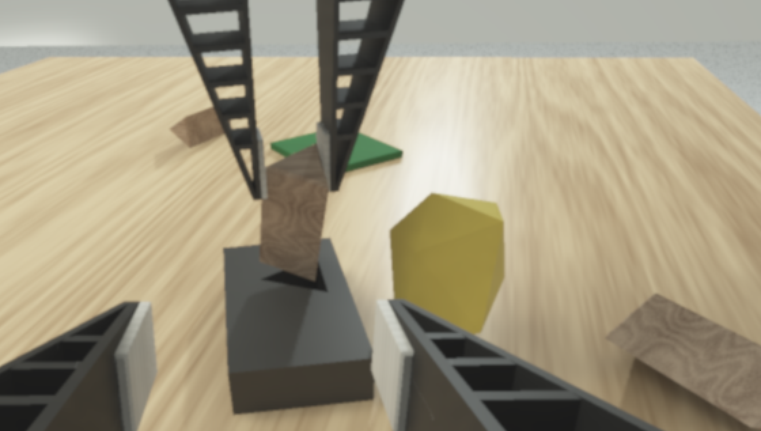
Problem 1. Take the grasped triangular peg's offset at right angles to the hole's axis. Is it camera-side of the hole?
No.
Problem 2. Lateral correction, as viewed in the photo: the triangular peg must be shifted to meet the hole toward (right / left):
Right
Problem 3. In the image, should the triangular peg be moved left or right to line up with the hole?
Right
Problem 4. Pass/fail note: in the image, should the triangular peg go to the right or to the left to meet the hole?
To the right
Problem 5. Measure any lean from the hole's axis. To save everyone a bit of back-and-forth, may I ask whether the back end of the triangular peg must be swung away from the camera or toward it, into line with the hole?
Away
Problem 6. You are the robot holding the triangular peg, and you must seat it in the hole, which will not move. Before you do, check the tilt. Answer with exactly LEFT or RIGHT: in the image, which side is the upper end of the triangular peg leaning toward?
RIGHT
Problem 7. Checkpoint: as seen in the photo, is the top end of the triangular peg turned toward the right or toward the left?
right
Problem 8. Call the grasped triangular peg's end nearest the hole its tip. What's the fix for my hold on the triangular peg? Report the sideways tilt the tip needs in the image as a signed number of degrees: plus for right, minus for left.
6°
